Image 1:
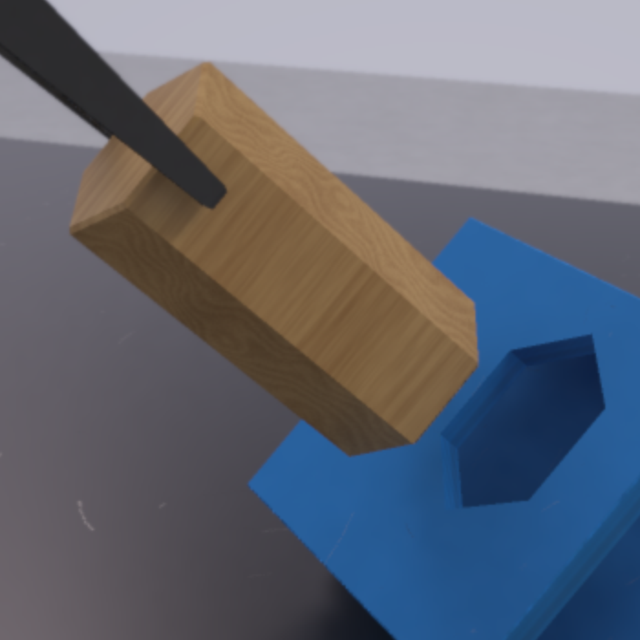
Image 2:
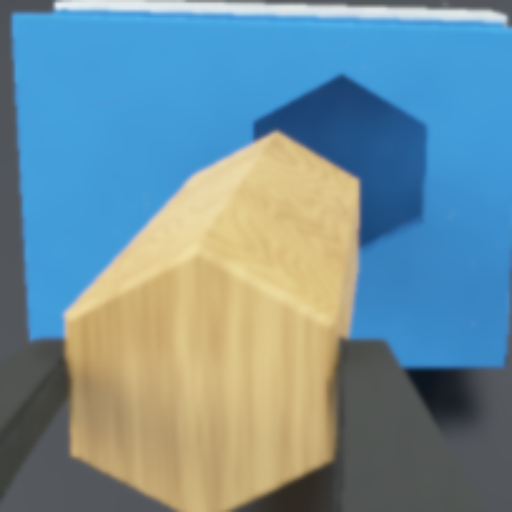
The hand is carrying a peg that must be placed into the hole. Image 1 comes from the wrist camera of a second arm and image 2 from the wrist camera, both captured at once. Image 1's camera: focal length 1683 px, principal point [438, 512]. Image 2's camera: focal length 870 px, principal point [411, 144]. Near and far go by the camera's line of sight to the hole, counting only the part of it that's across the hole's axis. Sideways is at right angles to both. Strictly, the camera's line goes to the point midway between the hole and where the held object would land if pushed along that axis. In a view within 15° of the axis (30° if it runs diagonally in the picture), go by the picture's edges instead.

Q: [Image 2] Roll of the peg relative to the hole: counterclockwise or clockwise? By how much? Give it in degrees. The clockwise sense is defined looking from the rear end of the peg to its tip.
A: 0 degrees

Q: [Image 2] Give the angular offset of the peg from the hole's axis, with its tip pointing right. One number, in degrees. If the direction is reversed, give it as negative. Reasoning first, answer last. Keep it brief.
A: Tip at [277, 222]
50 mm back along its center line: [230, 325]
If it were straight, that would be at [248, 321]
The difference has a component of 17.9 px left
At about 6.99 px/mm, that's 17.9 / 6.99 = 2.6 mm
Its rear end leans asin(2.6 / 50) = 3° that way, so its tip points right
Answer: 3

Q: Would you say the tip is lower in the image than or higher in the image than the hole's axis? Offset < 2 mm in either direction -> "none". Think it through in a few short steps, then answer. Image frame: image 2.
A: Tip at [277, 222], hole at [340, 172]
Gap along the axis ≈ 15.8 mm
Pushed straight in, it lands at [283, 202]
Its miss has a component of 28.5 px down in the image
Scale that way ≈ 4.45 px/mm
Offset = 28.5 / 4.45 = 6.4 mm
Answer: lower
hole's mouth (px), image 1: [518, 421]
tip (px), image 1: [414, 382]
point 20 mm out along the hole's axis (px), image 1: [451, 360]
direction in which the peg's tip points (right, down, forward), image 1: [0.67, 0.54, 0.51]
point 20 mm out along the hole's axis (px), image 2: [338, 196]
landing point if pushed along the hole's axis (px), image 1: [467, 429]
